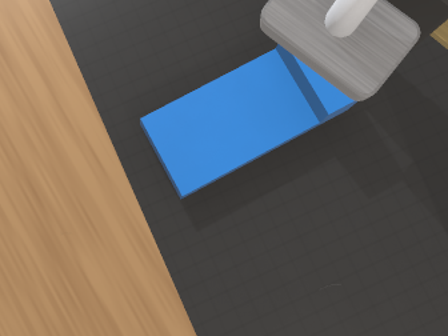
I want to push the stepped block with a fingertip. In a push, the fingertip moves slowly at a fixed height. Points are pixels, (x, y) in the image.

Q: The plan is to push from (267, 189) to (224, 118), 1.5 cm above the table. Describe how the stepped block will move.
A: It slides, and turns clockwise by about 35° (seen from above).

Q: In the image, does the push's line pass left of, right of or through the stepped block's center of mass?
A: Left of it

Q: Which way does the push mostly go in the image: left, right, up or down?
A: up
